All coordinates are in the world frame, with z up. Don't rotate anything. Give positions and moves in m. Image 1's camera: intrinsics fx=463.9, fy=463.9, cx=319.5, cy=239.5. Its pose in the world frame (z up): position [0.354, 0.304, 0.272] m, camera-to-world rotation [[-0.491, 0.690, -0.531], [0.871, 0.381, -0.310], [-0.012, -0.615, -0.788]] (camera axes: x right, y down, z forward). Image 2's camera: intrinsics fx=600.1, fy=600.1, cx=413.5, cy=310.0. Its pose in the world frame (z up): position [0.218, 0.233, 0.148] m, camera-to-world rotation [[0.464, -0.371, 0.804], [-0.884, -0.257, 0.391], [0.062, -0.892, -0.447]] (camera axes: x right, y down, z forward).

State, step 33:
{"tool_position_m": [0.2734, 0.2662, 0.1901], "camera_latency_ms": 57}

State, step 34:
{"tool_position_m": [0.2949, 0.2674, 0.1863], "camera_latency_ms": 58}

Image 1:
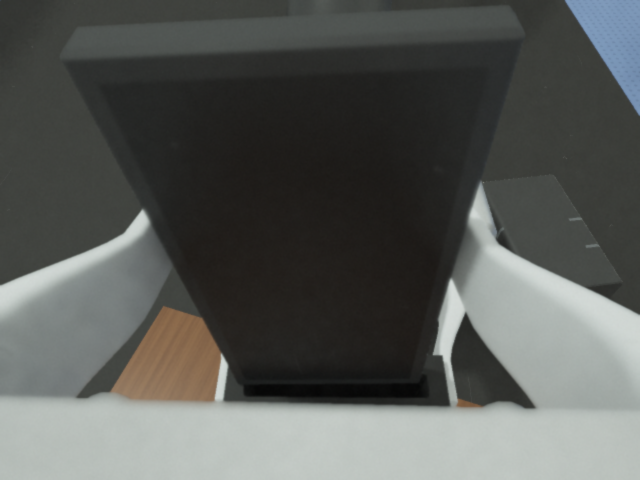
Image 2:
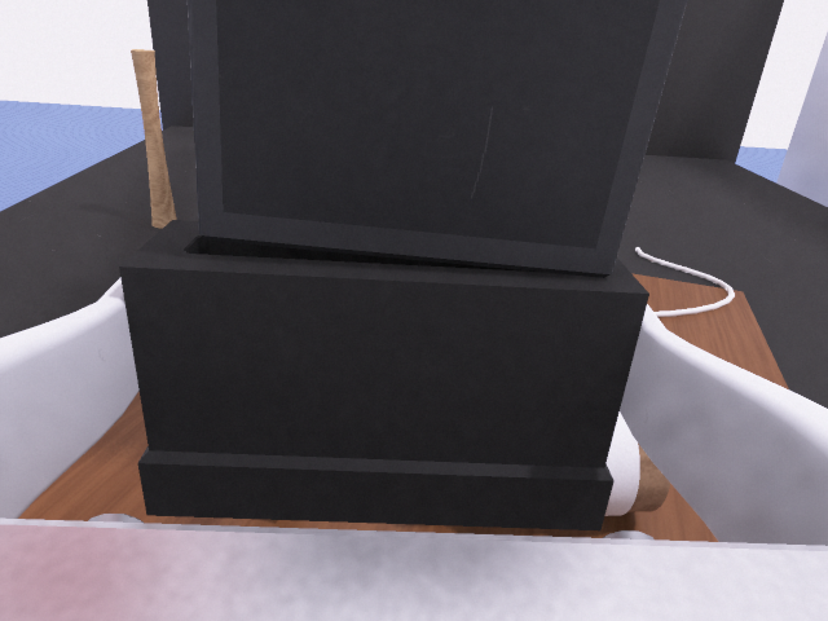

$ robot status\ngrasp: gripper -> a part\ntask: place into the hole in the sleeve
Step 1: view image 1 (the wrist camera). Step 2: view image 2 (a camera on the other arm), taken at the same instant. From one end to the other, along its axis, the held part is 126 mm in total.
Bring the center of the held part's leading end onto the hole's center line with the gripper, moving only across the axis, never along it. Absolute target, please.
[0.2963, 0.2715, 0.1863]
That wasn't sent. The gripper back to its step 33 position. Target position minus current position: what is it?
[-0.0215, -0.0012, 0.0038]
